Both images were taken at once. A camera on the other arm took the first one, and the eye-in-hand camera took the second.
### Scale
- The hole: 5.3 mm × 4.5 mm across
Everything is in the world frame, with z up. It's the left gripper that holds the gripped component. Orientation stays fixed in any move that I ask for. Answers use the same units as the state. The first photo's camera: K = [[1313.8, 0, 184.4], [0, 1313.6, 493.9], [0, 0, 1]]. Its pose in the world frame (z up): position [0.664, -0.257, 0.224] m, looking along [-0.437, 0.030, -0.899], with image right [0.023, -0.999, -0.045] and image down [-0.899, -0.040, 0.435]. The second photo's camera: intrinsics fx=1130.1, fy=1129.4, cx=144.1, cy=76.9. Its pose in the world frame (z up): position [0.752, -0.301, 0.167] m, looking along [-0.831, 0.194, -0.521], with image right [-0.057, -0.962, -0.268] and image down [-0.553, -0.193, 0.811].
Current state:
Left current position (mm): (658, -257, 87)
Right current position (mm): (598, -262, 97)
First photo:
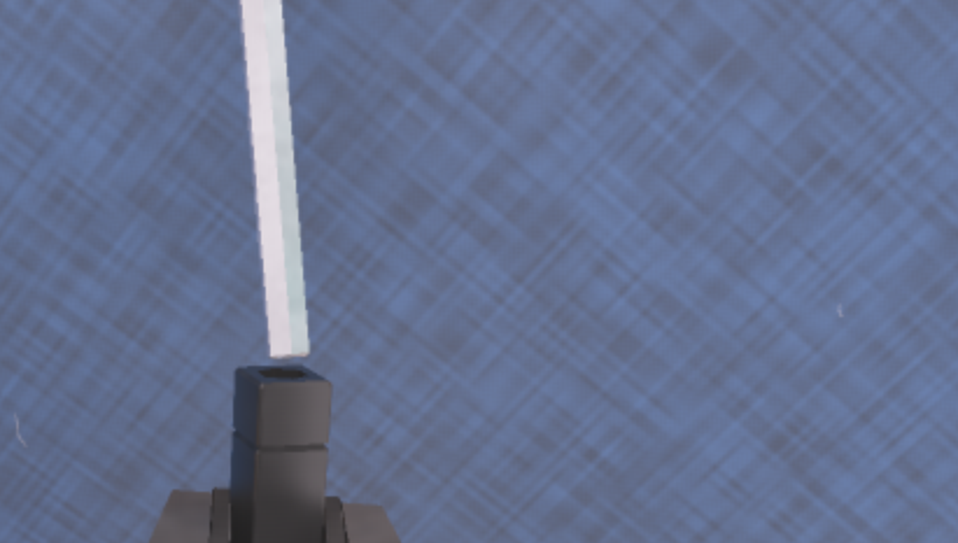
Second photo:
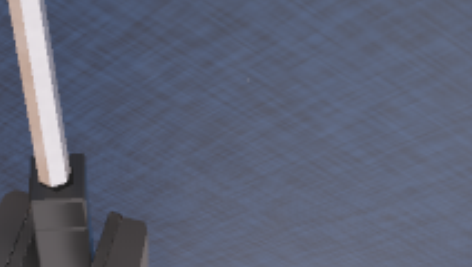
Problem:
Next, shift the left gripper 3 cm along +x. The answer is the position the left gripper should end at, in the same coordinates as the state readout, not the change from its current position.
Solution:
(688, -257, 87)
